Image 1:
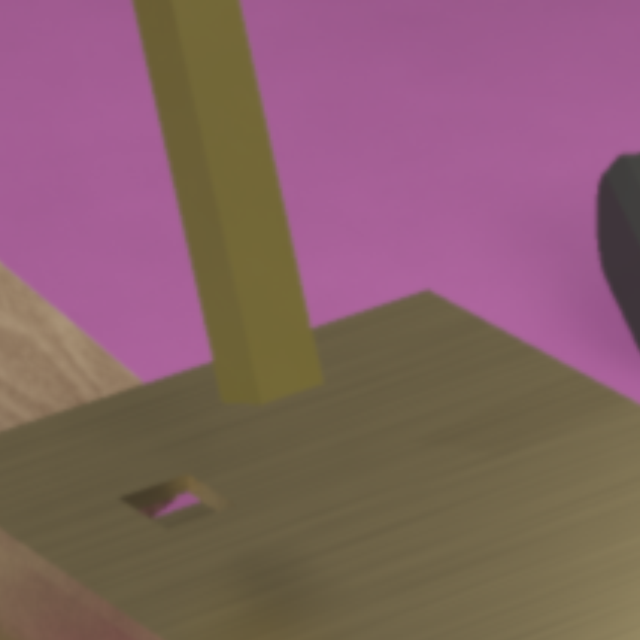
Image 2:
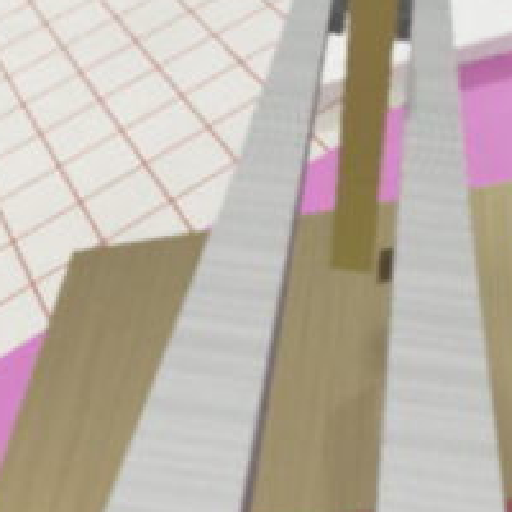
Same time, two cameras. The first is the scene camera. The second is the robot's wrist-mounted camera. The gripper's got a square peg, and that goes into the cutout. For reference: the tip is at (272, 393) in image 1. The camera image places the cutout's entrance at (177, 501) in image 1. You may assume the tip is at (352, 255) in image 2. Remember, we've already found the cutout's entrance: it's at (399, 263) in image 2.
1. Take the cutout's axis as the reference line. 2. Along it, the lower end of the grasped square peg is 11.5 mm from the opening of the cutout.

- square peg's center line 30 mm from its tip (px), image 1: (206, 92)
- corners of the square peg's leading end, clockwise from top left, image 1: (221, 402), (283, 381), (324, 383), (261, 404)
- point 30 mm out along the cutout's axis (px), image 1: (171, 223)
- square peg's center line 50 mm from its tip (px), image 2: (372, 25)
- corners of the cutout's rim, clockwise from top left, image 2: (378, 249), (422, 243), (421, 277), (376, 283)
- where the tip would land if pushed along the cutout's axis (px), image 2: (371, 300)
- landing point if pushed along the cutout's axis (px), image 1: (273, 497)
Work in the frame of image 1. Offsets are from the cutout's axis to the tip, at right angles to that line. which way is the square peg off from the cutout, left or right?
right
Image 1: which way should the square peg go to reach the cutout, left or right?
left
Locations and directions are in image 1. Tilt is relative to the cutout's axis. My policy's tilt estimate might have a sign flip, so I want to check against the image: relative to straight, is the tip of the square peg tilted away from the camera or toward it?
The tip is tilted toward the camera.
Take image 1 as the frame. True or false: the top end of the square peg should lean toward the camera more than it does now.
True
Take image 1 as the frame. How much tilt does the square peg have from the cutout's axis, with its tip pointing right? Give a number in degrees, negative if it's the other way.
12
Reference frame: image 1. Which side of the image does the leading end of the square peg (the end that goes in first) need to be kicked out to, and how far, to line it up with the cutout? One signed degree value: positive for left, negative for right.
12°
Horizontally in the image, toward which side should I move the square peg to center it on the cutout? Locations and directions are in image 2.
The right.
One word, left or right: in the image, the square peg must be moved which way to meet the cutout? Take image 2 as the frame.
right
